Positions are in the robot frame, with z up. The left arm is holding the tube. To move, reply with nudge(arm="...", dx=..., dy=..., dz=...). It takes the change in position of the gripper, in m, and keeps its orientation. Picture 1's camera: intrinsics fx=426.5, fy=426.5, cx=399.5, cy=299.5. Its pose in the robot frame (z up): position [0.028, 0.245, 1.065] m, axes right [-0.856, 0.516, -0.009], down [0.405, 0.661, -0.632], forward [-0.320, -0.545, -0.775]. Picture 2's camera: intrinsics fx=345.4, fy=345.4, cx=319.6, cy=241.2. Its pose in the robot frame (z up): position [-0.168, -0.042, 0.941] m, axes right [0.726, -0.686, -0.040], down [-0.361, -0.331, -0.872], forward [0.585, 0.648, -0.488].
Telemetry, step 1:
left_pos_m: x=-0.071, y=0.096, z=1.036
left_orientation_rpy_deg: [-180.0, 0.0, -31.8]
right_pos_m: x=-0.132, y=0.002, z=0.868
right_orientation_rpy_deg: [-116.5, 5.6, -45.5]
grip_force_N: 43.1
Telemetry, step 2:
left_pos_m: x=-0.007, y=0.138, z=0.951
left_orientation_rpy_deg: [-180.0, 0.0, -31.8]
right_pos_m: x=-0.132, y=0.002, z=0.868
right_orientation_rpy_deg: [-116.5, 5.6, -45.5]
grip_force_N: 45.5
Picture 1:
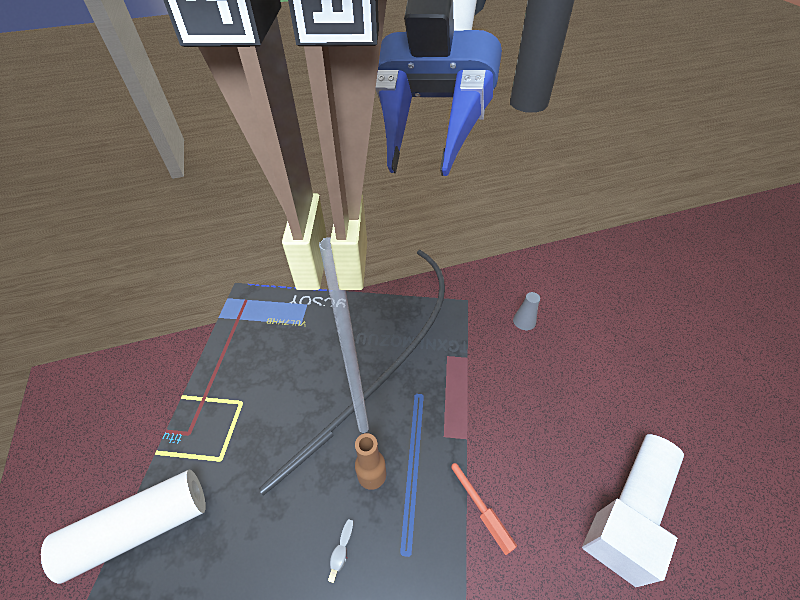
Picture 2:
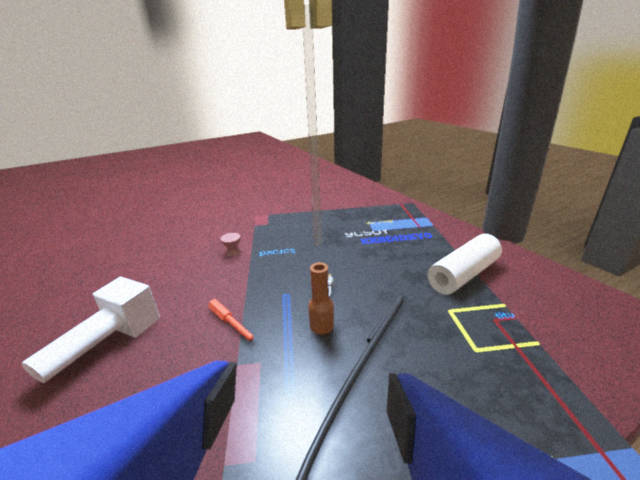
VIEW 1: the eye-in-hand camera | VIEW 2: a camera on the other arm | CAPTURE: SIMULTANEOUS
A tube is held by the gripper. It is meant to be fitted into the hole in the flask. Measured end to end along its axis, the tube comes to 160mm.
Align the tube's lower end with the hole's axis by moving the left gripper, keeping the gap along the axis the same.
nudge(arm="left", dx=0.001, dy=0.001, dz=0.000)
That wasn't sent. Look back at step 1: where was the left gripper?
x=-0.071, y=0.096, z=1.036
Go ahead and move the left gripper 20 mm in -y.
nudge(arm="left", dx=0.000, dy=-0.020, dz=0.000)
